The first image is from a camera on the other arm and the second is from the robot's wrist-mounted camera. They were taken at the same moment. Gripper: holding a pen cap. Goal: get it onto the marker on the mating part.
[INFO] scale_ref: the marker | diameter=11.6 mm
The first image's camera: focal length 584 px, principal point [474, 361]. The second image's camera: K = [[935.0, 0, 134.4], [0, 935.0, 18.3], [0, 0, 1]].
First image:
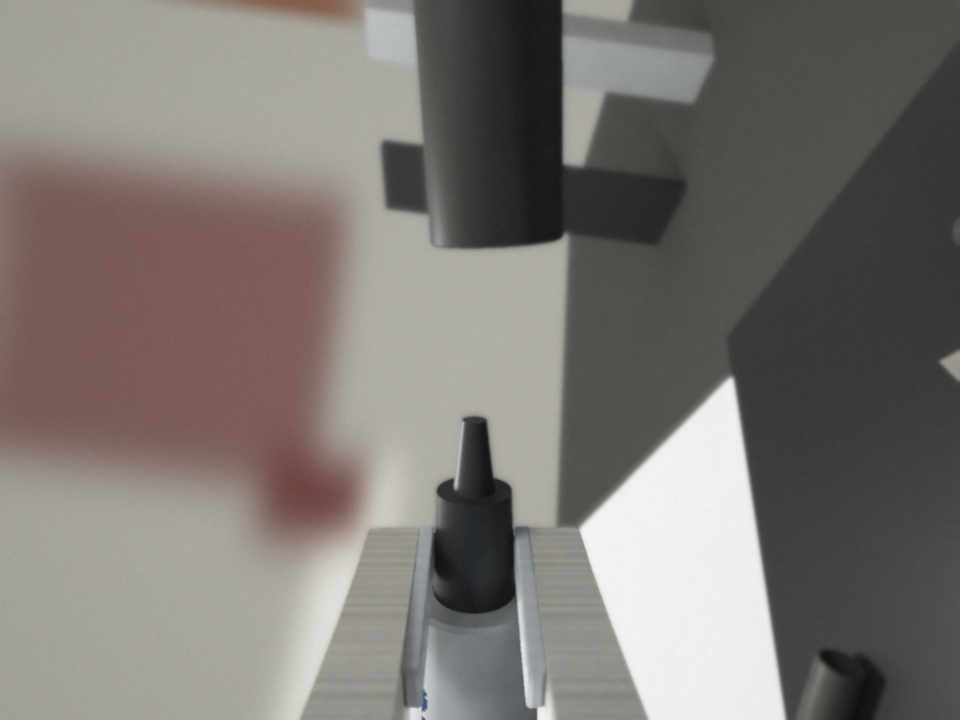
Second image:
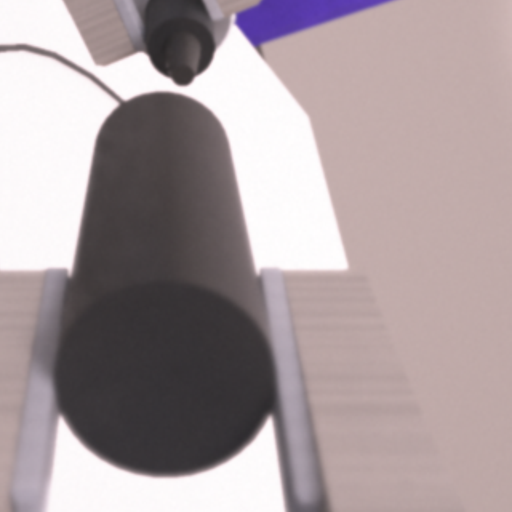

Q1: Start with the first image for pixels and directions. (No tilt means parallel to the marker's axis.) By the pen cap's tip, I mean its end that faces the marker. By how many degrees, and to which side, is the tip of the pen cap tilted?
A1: 3° to the right

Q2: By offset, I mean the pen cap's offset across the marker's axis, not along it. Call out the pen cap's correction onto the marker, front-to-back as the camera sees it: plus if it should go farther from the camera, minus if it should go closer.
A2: +1 mm

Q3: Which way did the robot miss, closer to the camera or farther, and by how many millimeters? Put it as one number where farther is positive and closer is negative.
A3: -1 mm

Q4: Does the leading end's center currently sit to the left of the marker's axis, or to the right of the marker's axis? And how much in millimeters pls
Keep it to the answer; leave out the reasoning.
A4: right, 3 mm

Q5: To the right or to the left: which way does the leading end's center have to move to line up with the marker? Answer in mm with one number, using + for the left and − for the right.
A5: 3

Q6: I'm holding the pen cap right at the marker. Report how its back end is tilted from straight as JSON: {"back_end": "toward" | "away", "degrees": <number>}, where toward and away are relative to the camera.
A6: {"back_end": "toward", "degrees": 6}

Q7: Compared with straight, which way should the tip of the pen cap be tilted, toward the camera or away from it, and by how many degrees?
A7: Toward the camera, 6°

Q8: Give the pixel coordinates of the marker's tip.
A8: [474, 419]

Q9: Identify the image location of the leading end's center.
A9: [496, 241]

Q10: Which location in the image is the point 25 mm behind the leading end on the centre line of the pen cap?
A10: [487, 11]

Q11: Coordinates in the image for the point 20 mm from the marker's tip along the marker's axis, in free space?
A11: [474, 266]

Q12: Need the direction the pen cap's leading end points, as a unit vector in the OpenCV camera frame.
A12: [0.05, 0.95, 0.30]

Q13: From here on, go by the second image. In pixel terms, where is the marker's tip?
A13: [182, 76]

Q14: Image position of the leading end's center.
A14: [161, 155]

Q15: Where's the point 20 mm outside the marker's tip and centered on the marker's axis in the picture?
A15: [187, 144]

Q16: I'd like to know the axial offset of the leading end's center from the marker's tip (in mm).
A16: 23 mm

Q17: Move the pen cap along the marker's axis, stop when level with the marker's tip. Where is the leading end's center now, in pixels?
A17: [161, 75]

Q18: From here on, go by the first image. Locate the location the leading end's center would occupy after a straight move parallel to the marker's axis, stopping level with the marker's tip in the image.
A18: [495, 422]
